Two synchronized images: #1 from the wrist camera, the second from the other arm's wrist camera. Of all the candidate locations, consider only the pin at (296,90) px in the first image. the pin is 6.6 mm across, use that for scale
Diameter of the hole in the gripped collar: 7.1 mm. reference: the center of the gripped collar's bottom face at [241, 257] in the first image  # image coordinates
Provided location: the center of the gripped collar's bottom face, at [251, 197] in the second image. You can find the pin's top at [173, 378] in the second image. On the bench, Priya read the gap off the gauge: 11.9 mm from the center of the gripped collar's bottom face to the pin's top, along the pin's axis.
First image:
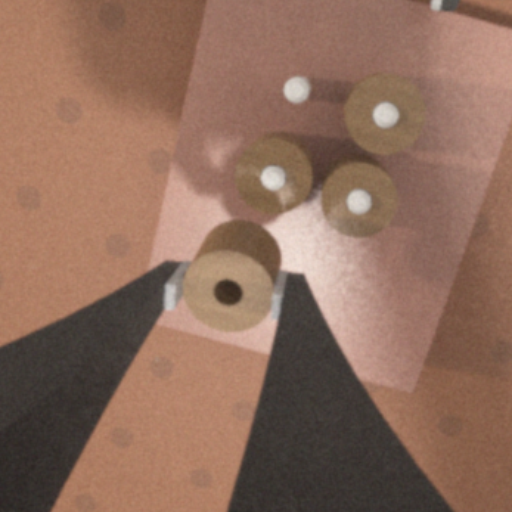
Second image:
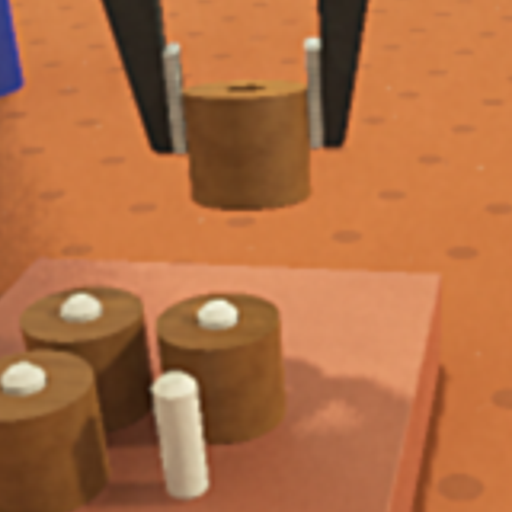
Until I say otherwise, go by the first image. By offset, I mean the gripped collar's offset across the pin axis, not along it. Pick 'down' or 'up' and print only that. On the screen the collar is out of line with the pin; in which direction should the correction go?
up

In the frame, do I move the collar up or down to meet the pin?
up

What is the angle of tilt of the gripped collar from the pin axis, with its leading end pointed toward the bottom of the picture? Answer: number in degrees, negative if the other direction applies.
-8

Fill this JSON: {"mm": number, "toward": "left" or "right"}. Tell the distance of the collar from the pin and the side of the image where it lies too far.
{"mm": 14.0, "toward": "left"}

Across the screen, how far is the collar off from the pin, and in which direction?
14.0 mm to the left

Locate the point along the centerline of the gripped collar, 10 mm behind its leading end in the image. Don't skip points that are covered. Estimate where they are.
[234, 274]

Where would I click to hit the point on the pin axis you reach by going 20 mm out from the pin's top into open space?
[291, 94]

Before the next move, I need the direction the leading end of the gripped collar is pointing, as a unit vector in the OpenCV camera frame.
[0.07, -0.36, 0.93]

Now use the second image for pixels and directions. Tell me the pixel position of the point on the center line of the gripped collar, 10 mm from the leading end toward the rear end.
[248, 140]

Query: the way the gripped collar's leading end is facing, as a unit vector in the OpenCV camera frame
[0.03, 0.91, 0.41]

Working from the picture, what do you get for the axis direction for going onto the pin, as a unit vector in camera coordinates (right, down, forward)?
[0.04, 0.85, 0.53]

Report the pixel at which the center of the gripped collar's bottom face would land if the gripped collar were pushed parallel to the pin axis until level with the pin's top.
[256, 258]

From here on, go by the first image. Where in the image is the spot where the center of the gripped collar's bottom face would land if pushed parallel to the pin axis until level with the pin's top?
[247, 243]
